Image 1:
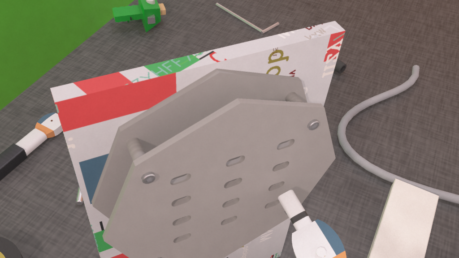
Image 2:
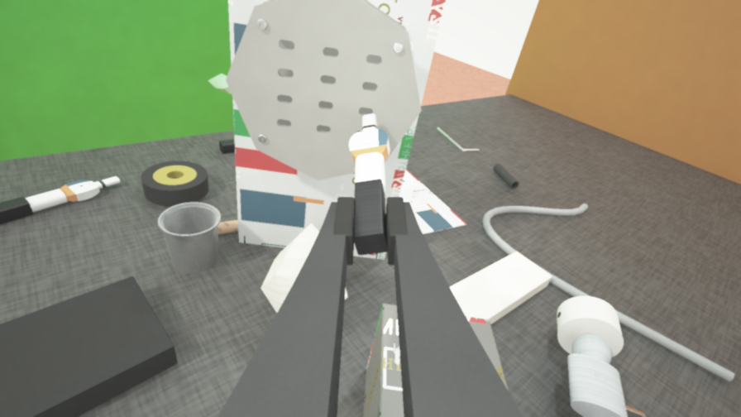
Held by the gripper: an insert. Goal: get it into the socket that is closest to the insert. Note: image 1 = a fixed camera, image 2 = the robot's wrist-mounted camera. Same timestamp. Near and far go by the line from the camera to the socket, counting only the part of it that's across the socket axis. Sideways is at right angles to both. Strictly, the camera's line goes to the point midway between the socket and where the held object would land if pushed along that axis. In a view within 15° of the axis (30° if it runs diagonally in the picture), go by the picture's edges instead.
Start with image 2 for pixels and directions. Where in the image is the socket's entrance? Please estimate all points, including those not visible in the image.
(365, 111)
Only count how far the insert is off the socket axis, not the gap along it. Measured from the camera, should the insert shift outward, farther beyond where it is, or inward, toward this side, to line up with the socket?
Inward
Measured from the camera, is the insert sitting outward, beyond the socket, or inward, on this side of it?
Outward
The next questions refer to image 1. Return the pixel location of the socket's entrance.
(276, 186)
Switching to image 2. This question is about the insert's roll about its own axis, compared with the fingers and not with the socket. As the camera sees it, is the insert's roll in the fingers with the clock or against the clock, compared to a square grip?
against the clock
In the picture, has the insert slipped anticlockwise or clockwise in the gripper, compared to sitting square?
anticlockwise
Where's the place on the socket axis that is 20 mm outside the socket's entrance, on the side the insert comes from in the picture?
(365, 125)
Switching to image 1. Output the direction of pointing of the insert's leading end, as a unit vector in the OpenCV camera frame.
[-0.44, -0.77, 0.46]
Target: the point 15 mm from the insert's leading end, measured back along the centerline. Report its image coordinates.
(303, 224)
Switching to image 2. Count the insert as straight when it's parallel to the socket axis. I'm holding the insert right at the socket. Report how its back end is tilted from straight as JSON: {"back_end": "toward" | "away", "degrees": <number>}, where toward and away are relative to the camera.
{"back_end": "away", "degrees": 10.0}
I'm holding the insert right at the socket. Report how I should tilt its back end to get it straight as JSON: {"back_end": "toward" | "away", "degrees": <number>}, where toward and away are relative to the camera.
{"back_end": "toward", "degrees": 10.0}
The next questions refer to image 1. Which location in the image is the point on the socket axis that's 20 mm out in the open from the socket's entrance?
(300, 222)
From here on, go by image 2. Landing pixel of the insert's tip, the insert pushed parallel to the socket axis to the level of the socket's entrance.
(369, 114)
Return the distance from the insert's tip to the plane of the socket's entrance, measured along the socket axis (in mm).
4.3
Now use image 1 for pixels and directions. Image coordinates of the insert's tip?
(285, 193)
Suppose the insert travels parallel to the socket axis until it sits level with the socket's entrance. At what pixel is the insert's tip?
(280, 186)
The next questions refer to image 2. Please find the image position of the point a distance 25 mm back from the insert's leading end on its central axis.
(369, 143)
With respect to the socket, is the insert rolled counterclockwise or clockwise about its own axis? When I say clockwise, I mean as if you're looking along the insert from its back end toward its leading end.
Counterclockwise
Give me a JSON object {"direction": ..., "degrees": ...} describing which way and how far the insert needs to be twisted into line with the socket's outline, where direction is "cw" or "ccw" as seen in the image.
{"direction": "cw", "degrees": 19.5}
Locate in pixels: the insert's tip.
(369, 117)
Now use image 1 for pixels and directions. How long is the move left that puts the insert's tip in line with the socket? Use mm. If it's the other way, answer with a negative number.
1.3
